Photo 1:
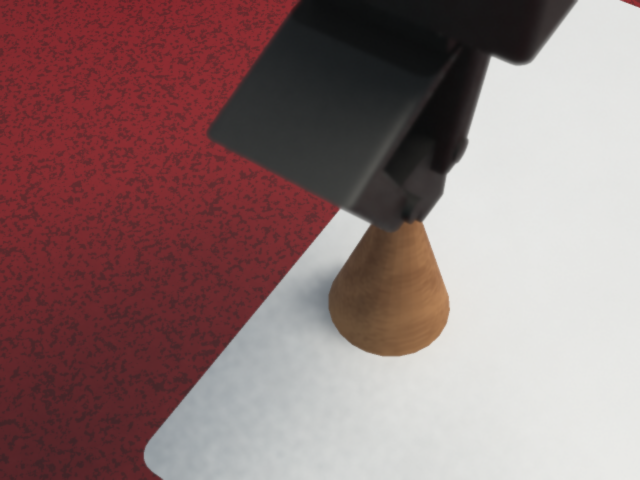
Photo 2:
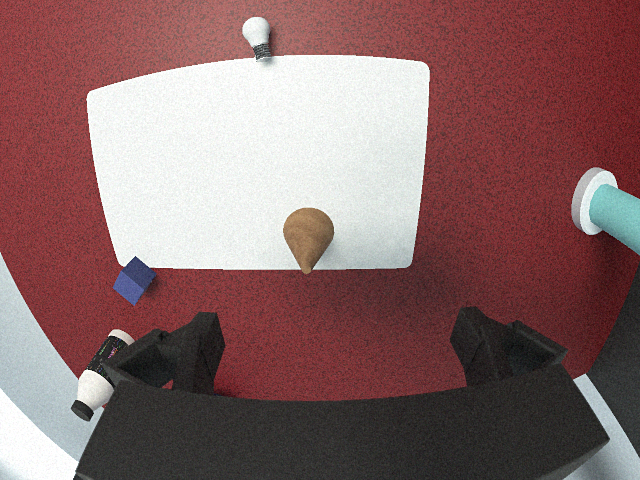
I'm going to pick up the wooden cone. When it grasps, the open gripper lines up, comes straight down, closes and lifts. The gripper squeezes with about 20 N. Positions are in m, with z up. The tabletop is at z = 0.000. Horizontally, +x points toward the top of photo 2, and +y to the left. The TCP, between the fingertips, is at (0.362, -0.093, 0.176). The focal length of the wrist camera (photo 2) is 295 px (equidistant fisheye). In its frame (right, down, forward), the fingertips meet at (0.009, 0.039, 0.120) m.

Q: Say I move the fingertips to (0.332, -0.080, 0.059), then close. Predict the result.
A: It's held firmly, and lifts cleanly.

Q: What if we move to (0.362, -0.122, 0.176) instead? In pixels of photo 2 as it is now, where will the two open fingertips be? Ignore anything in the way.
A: (285, 332) and (503, 318)

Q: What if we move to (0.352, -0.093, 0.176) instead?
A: (225, 346) and (448, 340)

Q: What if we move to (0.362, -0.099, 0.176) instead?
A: (233, 330) and (464, 323)

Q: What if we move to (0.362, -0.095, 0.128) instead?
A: (246, 272) and (426, 270)

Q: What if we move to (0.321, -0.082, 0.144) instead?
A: (230, 344) and (401, 343)

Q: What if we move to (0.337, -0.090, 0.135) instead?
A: (241, 315) and (414, 312)

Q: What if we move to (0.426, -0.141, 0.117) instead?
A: (327, 153) and (502, 163)

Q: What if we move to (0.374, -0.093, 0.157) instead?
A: (227, 284) and (445, 280)
